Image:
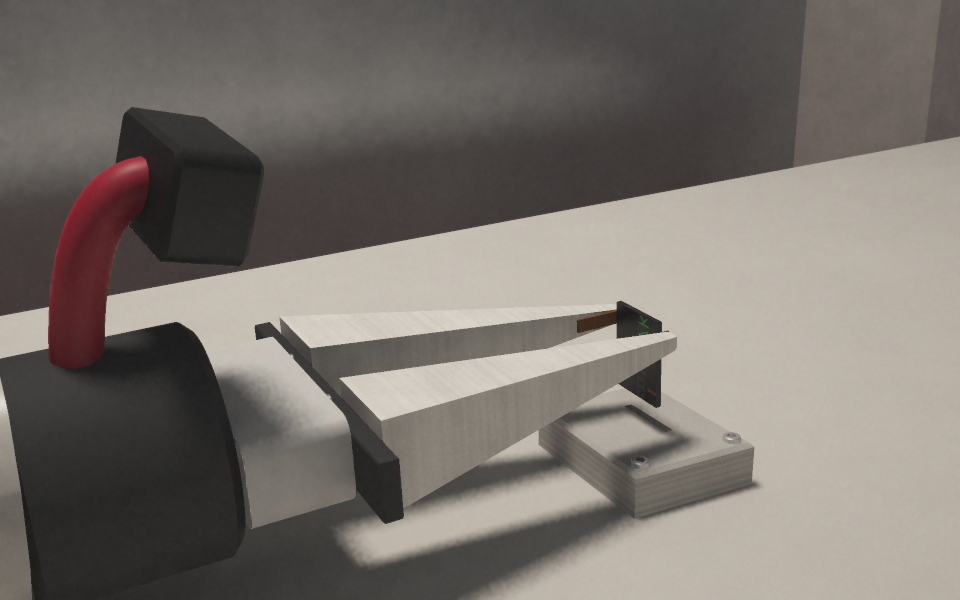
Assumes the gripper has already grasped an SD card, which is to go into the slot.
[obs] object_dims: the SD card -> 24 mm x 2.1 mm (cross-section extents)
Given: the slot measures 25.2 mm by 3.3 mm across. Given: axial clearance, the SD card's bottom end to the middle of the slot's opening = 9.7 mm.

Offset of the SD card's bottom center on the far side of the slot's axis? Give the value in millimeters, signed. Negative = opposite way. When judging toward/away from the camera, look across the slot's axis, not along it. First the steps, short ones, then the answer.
Bottom at [638, 394], slot at [647, 417]
Gap along the axis ≈ 9.7 mm
Pushed straight in, it lands at [637, 419]
Its miss has a component of 2.6 px toward the camera
Scale that way ≈ 1.16 px/mm
Offset = 2.6 / 1.16 = 2.2 mm
=> -2.2
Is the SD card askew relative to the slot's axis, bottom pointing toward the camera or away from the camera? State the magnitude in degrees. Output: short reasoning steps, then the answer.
Bottom at [638, 394]
30 mm back along its center line: [638, 316]
If it were straight, that would be at [641, 315]
The difference has a component of 1.3 px toward the camera
At about 0.95 px/mm, that's 1.3 / 0.95 = 1.4 mm
Its top leans asin(1.4 / 30) = 3° that way, so its bottom points away from the camera
=> away, 3°
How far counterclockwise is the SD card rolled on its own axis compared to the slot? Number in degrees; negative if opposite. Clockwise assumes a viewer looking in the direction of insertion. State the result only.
0
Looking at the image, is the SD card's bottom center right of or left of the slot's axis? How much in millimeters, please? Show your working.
Bottom at [638, 394], slot at [647, 417]
Gap along the axis ≈ 9.7 mm
Pushed straight in, it lands at [637, 419]
Its miss has a component of 10.7 px left
Scale that way ≈ 2.82 px/mm
Offset = 10.7 / 2.82 = 3.8 mm
=> left, 3.8 mm
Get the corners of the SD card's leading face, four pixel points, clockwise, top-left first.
[616, 383], [621, 382], [660, 407], [655, 408]
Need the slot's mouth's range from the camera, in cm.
39.6 cm
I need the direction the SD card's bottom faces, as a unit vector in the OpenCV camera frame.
[0.04, 0.93, 0.36]
